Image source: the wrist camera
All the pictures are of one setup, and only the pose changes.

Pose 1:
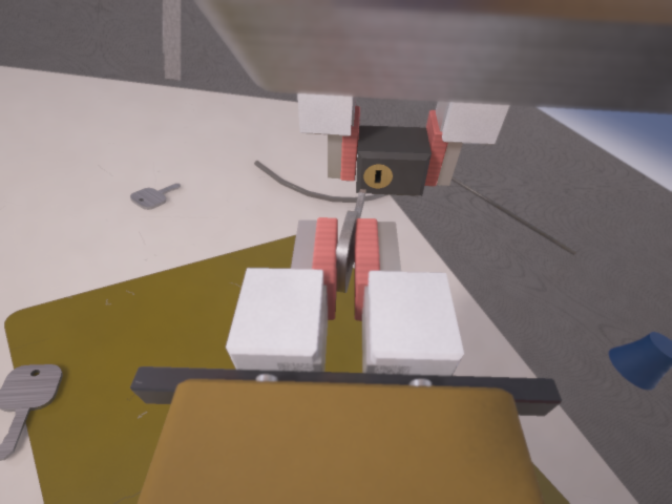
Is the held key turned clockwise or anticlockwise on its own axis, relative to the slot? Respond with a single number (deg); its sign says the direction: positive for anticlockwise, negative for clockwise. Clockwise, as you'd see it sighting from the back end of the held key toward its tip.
0

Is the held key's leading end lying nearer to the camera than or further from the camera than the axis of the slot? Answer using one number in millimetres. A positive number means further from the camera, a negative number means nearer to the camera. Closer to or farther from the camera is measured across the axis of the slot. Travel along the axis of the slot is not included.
-3

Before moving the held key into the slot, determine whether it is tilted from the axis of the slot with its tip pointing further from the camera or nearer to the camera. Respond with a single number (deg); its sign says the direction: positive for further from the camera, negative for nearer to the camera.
1

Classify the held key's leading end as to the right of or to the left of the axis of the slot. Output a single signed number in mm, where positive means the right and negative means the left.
-6

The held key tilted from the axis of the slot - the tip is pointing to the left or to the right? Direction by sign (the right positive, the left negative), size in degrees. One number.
8
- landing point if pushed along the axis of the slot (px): (363, 171)
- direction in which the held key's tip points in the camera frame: [0.20, -0.71, 0.67]

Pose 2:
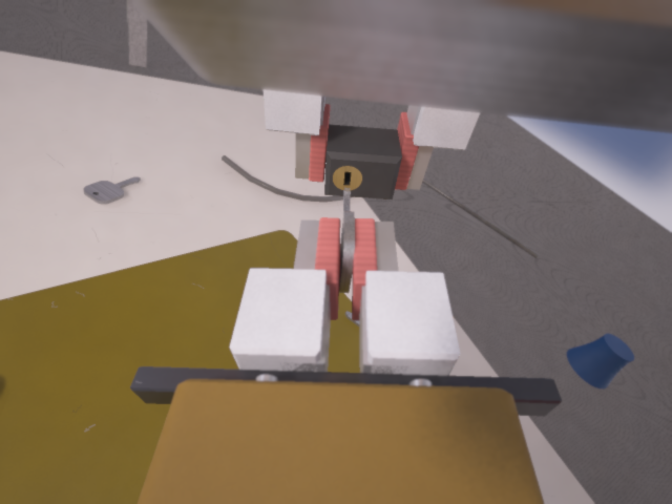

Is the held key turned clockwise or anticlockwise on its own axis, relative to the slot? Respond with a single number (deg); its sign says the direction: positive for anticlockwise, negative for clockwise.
0

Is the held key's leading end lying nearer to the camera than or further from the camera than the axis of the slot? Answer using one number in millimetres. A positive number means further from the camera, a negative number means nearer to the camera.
0

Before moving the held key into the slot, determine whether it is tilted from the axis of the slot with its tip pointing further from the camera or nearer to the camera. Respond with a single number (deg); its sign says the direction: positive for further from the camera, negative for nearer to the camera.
0

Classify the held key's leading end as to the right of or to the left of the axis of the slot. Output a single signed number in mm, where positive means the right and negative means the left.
0

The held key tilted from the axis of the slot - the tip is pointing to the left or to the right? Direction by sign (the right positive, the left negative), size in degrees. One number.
0
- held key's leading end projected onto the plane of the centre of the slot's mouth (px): (347, 178)
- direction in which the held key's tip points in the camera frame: [0.02, -0.74, 0.68]

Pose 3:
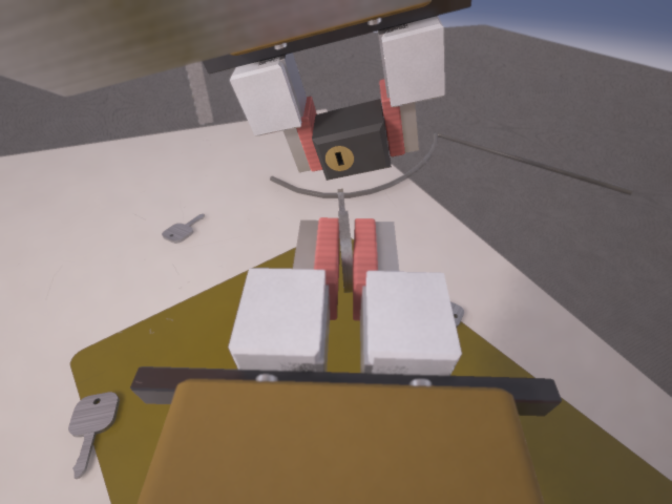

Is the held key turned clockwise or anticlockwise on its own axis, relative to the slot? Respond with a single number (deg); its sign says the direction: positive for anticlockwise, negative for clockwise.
-12

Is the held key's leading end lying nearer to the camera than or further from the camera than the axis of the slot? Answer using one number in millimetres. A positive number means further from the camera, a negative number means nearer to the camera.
3

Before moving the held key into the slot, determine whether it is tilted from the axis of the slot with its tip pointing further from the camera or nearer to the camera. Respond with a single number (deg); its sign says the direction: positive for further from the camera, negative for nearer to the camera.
1

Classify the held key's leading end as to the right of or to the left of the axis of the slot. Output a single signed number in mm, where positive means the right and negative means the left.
1

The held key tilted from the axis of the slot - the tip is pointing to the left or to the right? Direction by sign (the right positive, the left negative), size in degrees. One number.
-5
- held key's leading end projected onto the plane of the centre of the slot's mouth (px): (341, 164)
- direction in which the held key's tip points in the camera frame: [-0.05, -0.72, 0.69]

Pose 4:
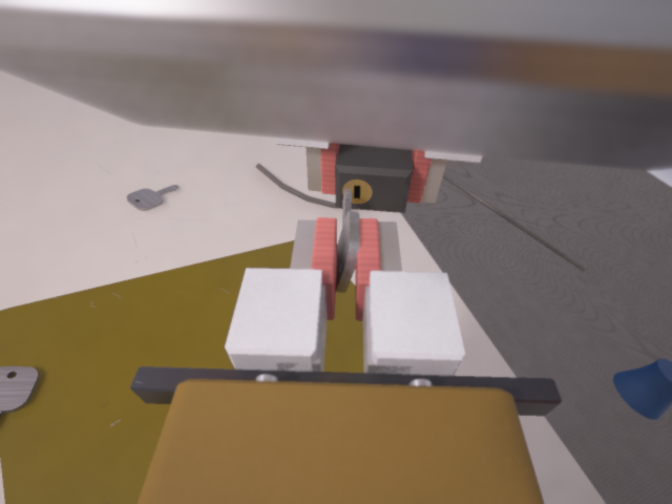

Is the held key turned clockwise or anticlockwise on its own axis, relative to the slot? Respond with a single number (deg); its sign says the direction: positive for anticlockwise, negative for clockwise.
-12

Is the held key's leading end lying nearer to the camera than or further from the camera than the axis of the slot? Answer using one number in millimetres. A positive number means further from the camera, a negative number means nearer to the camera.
-2

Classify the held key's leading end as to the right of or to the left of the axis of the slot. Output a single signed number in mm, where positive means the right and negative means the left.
-4

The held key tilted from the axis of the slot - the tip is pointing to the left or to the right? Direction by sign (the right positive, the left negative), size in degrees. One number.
-5
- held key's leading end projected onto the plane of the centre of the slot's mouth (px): (348, 186)
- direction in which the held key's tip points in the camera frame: [0.03, -0.74, 0.68]

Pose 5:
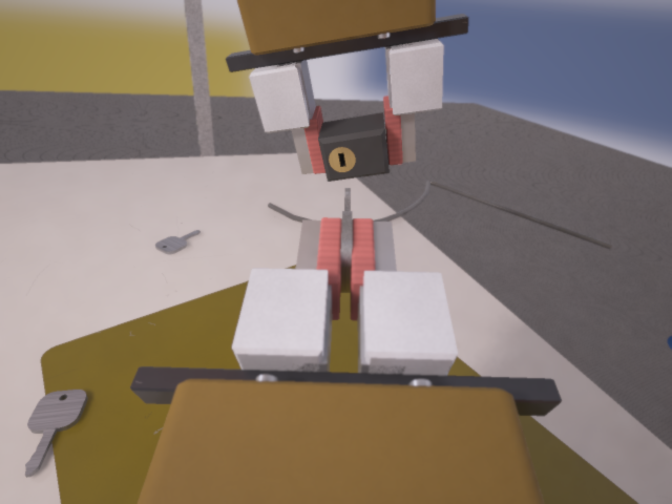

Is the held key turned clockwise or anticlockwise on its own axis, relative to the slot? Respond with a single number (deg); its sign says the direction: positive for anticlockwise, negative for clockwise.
-11

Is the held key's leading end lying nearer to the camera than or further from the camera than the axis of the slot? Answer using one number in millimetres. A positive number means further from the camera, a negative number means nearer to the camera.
0

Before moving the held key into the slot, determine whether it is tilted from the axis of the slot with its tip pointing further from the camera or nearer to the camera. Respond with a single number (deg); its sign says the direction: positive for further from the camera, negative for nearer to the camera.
-8

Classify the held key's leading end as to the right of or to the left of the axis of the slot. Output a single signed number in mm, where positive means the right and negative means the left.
4

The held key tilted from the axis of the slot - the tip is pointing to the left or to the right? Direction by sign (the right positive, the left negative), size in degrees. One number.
-2
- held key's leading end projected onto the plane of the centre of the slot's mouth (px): (350, 160)
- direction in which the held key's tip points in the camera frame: [0.03, -0.74, 0.68]

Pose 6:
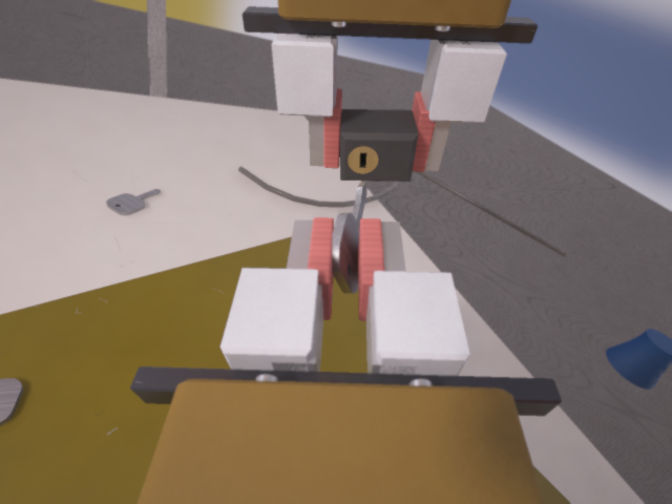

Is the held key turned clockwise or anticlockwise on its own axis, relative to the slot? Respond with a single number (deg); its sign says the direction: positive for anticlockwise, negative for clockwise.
16

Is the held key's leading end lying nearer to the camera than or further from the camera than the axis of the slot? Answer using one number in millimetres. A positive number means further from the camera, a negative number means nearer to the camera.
4

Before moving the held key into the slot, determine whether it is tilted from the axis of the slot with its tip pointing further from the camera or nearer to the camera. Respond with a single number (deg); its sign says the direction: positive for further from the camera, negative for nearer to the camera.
-9

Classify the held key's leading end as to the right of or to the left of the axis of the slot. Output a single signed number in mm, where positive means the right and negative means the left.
0

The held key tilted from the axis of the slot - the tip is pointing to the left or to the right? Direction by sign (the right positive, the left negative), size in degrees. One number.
10
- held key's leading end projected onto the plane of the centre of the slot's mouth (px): (362, 169)
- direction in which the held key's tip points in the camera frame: [0.19, -0.80, 0.57]

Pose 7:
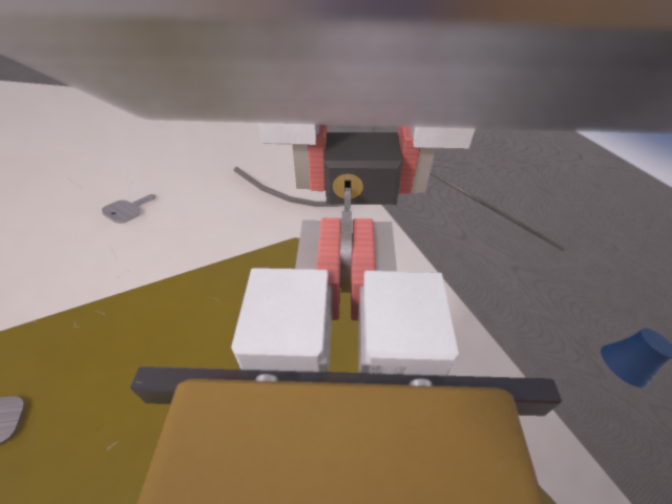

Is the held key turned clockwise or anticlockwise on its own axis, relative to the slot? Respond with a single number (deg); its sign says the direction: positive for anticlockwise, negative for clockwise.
0

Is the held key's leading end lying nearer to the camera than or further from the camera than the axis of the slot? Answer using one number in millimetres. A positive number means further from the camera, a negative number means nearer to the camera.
0

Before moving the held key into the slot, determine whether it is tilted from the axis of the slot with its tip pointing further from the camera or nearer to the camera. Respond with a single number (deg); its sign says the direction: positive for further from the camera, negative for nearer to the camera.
0

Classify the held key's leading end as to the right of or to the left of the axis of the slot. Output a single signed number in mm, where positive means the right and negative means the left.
0

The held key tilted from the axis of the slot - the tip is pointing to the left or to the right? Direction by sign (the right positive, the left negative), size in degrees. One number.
0
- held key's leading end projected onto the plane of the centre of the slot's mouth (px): (347, 187)
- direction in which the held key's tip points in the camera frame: [0.03, -0.73, 0.68]

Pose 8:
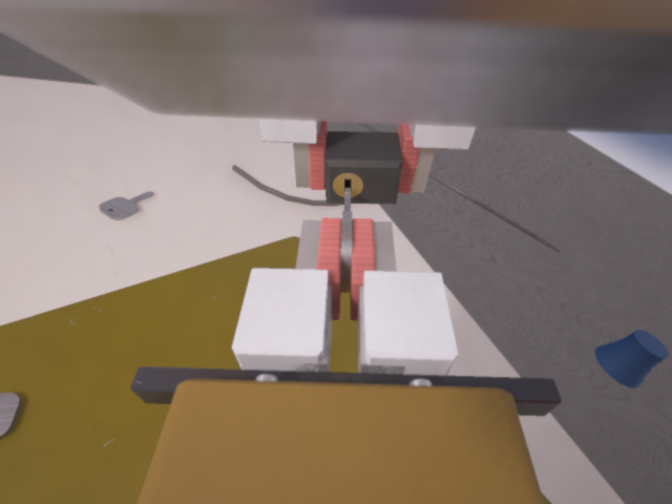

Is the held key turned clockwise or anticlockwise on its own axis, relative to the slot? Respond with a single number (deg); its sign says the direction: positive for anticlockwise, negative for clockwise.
0

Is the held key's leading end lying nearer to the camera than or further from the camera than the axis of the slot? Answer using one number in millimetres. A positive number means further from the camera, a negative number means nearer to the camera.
0

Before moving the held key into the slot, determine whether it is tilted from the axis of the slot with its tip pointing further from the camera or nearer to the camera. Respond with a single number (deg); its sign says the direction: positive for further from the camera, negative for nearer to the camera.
0

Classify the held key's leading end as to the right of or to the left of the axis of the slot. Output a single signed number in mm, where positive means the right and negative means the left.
0

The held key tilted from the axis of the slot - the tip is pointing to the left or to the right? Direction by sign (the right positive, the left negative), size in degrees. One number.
0
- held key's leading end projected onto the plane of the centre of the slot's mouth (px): (347, 185)
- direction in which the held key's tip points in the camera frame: [0.03, -0.74, 0.68]
